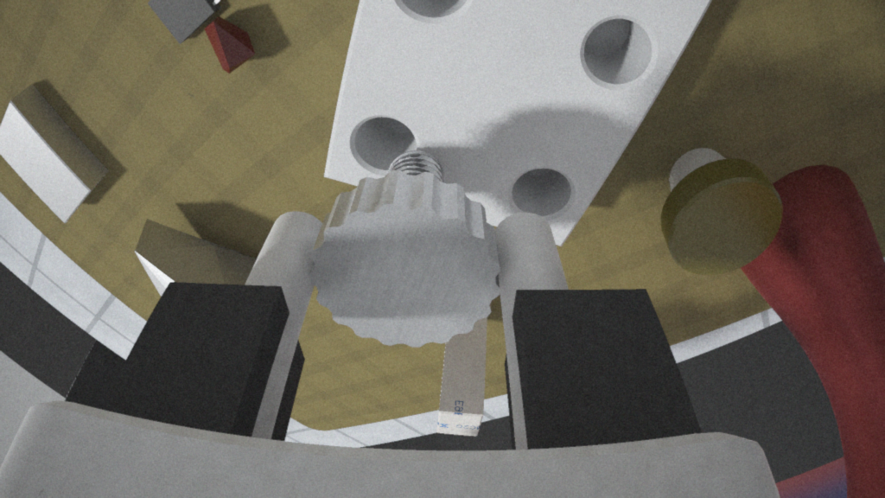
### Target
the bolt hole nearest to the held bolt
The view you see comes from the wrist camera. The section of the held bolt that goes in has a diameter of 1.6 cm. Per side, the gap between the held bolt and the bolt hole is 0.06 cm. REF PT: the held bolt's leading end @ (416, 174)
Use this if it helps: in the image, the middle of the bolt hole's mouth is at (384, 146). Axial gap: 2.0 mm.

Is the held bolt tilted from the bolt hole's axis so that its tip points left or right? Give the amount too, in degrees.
left, 2°
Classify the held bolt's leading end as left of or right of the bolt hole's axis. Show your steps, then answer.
Tip at (416, 174), bolt hole at (384, 146)
Gap along the axis ≈ 2.0 mm
Pushed straight in, it lands at (417, 170)
Its miss has a component of 38.4 px right
Scale that way ≈ 3.64 px/mm
Offset = 38.4 / 3.64 = 10.5 mm
=> right
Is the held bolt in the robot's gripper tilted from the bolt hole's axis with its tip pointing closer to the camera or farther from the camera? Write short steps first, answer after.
Tip at (416, 174)
30 mm back along its center line: (408, 241)
If it were straight, that would be at (399, 251)
The difference has a component of 11.1 px closer to the camera
At about 3.18 px/mm, that's 11.1 / 3.18 = 3.5 mm
Its back end leans asin(3.5 / 30) = 7° that way, so its tip points farther from the camera
=> farther
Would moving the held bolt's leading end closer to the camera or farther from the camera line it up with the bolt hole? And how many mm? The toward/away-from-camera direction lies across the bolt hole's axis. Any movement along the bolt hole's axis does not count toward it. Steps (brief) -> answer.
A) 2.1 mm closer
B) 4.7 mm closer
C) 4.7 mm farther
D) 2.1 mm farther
Tip at (416, 174), bolt hole at (384, 146)
Gap along the axis ≈ 2.0 mm
Pushed straight in, it lands at (417, 170)
Its miss has a component of 14.2 px farther from the camera
Scale that way ≈ 3.0 px/mm
Offset = 14.2 / 3.0 = 4.7 mm
=> B
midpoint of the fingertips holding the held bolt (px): (409, 232)
